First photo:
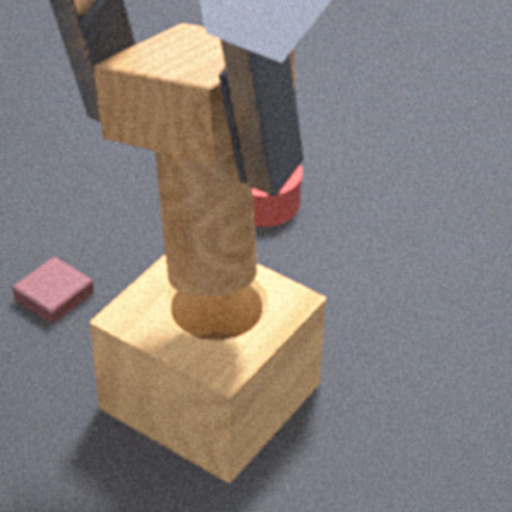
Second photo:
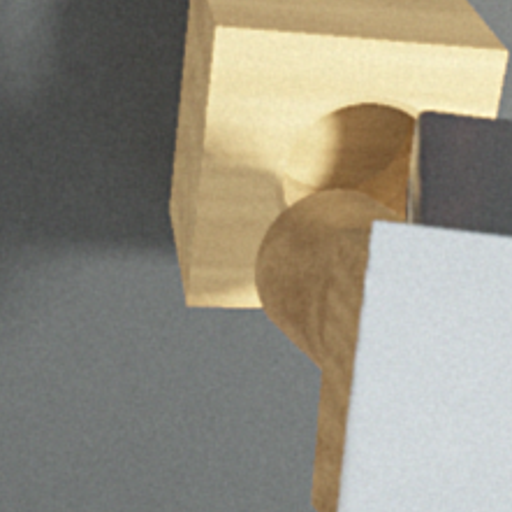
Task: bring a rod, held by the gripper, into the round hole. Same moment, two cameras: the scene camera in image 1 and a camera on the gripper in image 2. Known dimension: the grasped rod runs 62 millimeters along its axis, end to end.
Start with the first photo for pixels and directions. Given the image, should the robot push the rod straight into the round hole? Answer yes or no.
No. Swing the rod's tail end 4 deg to the right and 15 deg nearer to the camera, pivoting on its tip. Move the rod 1.1 mm to the right and 10.0 mm further from the camera. Then slide it straight in.
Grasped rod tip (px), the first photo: (212, 274)
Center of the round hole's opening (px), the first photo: (216, 303)
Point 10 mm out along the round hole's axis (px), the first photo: (216, 277)
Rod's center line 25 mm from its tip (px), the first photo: (205, 189)
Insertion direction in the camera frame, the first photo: [0.00, 0.72, 0.70]
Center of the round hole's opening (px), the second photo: (365, 181)
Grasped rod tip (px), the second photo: (331, 266)
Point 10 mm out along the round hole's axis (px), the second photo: (377, 208)
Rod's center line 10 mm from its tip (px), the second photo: (355, 286)
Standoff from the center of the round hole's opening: 20.7 mm
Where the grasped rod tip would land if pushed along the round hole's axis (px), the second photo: (309, 207)
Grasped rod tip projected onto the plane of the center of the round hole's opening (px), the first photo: (212, 328)
